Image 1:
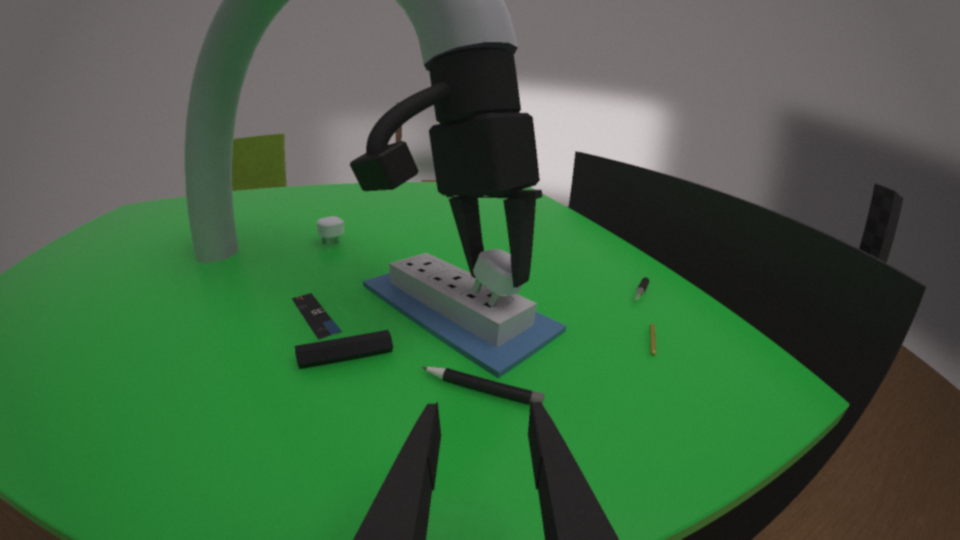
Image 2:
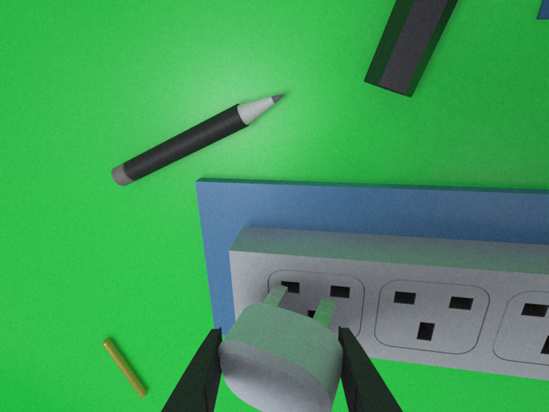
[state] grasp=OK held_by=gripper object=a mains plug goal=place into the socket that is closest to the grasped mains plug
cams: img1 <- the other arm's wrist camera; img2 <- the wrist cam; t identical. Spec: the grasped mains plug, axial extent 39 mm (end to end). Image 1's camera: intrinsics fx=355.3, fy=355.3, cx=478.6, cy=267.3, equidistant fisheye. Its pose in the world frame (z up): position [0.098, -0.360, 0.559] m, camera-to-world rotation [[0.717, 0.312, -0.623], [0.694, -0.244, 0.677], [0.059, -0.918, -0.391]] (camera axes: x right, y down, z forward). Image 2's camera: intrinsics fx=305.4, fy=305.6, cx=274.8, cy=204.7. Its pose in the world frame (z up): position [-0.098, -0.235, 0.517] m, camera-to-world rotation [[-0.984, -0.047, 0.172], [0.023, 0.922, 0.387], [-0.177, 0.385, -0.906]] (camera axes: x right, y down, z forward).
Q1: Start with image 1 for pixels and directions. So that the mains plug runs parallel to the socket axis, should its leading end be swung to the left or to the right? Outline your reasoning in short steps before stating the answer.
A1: Leading end at (490, 296)
30 mm back along its center line: (501, 269)
If it were straight, that would be at (492, 266)
The difference has a component of 9.5 px to the right
At about 1.13 px/mm, that's 9.5 / 1.13 = 8.4 mm
Its back end leans asin(8.4 / 30) = 16° that way, so its leading end points to the left
Final answer: Right
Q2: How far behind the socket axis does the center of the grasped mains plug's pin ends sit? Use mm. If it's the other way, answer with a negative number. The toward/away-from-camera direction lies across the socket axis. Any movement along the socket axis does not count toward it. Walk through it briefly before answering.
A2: Image 1: leading end at (490, 296), socket at (486, 297)
Image 2: leading end at (305, 309), socket at (314, 306)
Let g be the gap along the axis, d the offset away from image 1's camera, and s the offset to the right in image 1
s ≈ 3.0 mm
In image 1 it looks 1.1 mm out along the axis: 0.89 g + 0.47 d = 1.1
In image 2 it looks -3.9 mm across the axis (right is positive): 0.68 d - 0.73 s = -3.9
Solving: g = 2.6 mm, d = -2.5 mm
Final answer: -2.5
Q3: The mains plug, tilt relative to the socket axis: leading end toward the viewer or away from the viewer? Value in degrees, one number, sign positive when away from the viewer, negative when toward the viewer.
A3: +4
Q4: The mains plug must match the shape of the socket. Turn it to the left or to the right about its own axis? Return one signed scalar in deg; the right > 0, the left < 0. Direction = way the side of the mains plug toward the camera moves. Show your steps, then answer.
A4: Across its leading end, its midline runs from (479, 287) to (500, 305)
Matched to the socket, that would run from (479, 287) to (500, 305)
So it's rolled about 0°
Final answer: 0
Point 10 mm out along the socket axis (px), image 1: (487, 287)
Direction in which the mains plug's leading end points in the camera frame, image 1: [-0.33, 0.83, 0.44]
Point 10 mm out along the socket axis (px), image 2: (312, 322)
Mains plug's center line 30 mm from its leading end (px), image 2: (277, 368)
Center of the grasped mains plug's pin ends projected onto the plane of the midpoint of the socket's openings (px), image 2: (305, 305)
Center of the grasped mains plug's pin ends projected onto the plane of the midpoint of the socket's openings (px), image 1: (489, 298)
